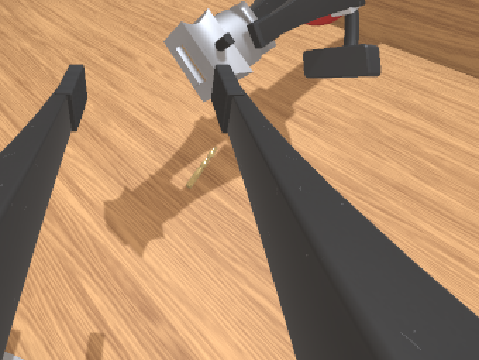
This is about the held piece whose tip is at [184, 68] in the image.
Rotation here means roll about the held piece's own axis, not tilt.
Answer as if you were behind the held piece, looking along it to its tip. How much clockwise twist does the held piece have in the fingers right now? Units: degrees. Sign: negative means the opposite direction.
19
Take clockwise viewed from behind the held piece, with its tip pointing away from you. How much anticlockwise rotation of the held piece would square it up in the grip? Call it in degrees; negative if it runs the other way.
19
